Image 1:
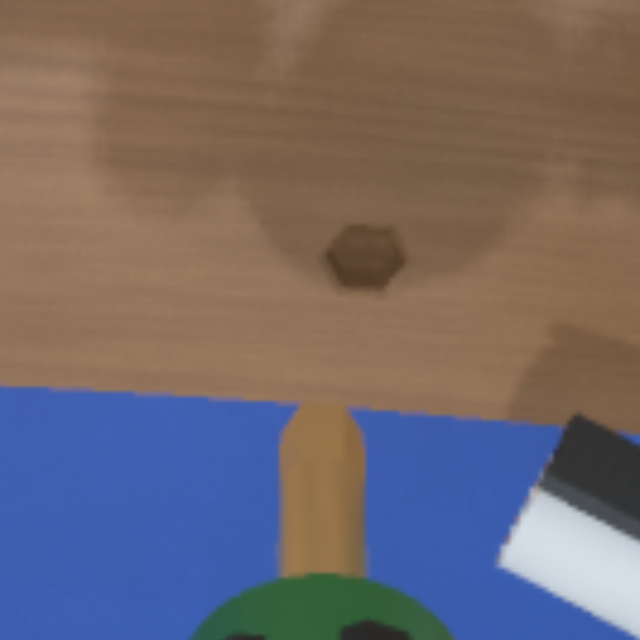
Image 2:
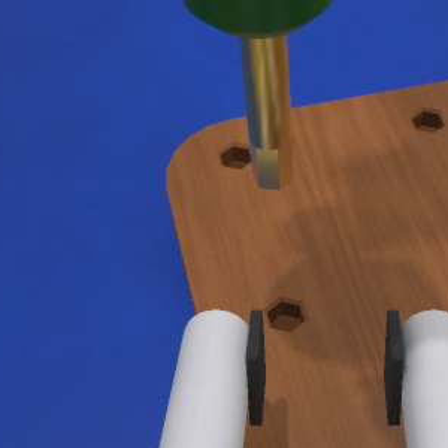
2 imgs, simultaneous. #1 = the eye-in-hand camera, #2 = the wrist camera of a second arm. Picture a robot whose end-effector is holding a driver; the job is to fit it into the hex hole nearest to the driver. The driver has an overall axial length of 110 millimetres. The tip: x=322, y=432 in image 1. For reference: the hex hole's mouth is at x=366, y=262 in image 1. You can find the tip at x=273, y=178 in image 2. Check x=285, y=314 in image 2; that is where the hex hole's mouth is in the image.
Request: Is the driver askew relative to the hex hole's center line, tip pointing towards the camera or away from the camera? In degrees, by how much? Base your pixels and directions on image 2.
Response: Towards, 1 degree

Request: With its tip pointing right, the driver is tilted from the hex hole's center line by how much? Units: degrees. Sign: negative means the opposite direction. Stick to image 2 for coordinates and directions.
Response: 1

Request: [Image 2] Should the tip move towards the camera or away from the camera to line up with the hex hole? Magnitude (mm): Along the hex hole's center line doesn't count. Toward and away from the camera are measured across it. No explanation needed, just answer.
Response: Towards, 5.3 mm

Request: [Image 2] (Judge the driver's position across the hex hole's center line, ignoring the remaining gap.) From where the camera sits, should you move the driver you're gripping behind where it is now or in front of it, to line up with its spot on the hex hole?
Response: In front

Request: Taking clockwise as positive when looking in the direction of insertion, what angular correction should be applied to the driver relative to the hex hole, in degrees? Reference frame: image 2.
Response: 6°

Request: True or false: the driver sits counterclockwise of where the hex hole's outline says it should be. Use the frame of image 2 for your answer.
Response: True.

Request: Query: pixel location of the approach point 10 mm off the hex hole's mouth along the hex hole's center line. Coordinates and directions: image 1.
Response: x=370, y=309

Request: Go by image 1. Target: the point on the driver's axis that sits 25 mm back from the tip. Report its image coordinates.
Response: x=322, y=591

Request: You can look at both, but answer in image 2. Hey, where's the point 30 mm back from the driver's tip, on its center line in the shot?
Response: x=262, y=35

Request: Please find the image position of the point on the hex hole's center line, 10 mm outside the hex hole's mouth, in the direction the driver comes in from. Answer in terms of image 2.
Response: x=283, y=284

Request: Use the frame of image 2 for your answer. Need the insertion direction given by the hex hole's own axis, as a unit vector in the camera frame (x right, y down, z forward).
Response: [0.00, 0.57, 0.82]

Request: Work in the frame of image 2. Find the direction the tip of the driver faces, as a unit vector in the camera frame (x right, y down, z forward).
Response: [0.01, 0.58, 0.81]

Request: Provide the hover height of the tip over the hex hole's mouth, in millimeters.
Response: 34.3 mm

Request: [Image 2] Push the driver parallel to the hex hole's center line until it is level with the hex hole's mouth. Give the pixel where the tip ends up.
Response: x=280, y=295

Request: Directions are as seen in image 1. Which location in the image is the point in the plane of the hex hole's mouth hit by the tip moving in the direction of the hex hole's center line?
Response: x=314, y=256
